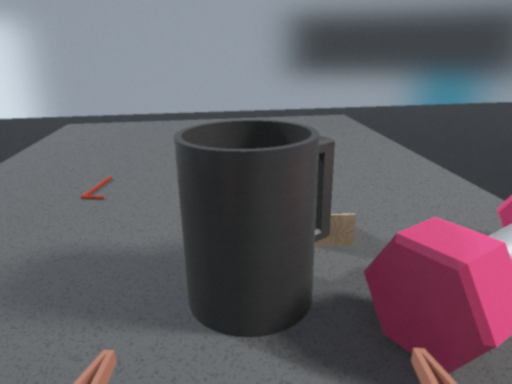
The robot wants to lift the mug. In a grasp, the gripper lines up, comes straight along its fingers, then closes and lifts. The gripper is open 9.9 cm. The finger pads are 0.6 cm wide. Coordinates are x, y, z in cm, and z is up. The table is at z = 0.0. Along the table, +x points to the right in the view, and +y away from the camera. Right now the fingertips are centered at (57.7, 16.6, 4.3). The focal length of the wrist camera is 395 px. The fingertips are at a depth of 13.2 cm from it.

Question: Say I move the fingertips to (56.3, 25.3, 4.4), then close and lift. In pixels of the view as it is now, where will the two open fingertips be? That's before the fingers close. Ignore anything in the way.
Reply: (142, 235) and (326, 234)

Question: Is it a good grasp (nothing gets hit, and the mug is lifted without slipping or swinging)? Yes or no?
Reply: Yes

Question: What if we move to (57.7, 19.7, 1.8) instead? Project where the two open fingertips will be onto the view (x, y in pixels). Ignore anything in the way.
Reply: (147, 348) and (378, 347)

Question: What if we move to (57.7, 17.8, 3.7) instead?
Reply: (127, 345) and (398, 344)

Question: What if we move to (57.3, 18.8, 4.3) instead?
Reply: (123, 315) and (381, 313)

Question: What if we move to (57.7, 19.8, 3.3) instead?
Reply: (143, 319) and (381, 317)

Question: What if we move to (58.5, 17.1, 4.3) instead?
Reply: (144, 345) and (432, 344)
